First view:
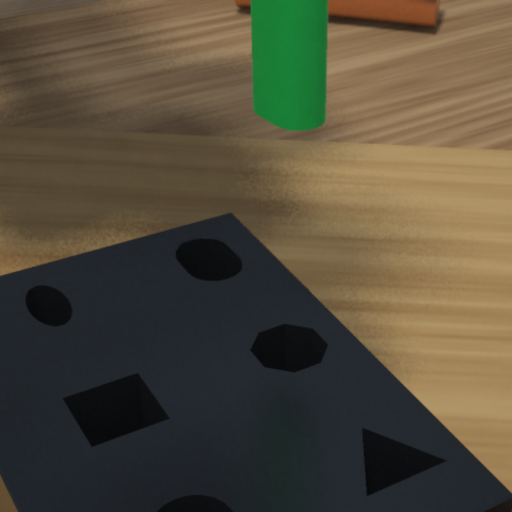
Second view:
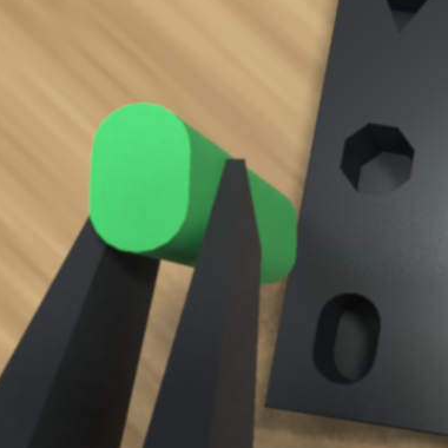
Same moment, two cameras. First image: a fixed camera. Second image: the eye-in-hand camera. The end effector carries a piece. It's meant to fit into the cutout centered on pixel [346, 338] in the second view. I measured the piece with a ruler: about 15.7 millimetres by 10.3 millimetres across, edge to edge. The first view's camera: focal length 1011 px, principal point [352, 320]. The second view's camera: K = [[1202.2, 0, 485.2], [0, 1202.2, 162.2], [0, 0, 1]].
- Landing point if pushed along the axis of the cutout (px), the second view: [298, 256]
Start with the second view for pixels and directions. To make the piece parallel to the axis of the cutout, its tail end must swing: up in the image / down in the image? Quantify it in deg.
Up, 1 degree
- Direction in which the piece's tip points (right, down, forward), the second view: [0.00, 0.15, 0.99]
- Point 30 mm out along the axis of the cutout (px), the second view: [326, 334]
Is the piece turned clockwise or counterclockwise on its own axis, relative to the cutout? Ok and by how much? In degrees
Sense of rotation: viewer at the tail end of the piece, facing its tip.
Counterclockwise, 9 degrees
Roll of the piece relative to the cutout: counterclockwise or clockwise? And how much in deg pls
Counterclockwise, 9 degrees
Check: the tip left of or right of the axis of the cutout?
Left
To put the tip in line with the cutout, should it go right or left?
Right
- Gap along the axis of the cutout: 37.3 mm
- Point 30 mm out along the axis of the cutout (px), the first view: [202, 132]
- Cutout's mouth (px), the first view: [208, 258]
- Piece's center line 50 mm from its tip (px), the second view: [190, 201]
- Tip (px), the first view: [289, 113]
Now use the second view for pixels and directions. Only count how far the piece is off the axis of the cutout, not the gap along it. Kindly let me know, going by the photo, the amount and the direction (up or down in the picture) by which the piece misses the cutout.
Up, 15.7 mm
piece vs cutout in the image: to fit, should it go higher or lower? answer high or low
low
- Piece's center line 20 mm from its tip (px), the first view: [289, 9]
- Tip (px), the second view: [264, 236]
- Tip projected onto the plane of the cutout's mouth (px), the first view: [288, 275]
